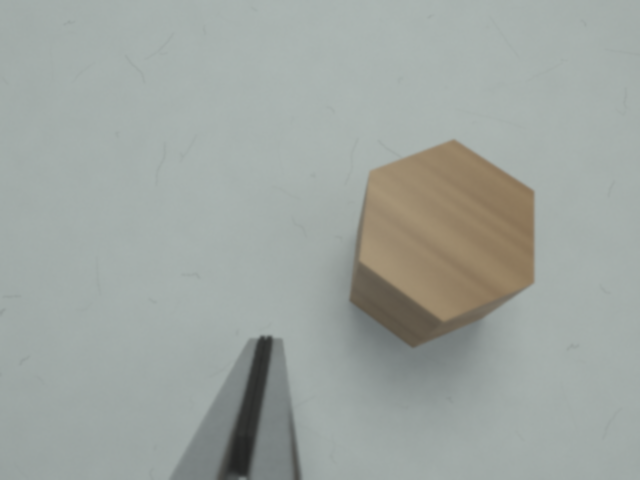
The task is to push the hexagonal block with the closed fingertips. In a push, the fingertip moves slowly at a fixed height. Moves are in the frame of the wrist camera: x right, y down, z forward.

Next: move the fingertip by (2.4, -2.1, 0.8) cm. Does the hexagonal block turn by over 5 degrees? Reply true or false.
true

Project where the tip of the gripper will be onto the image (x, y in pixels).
(378, 248)
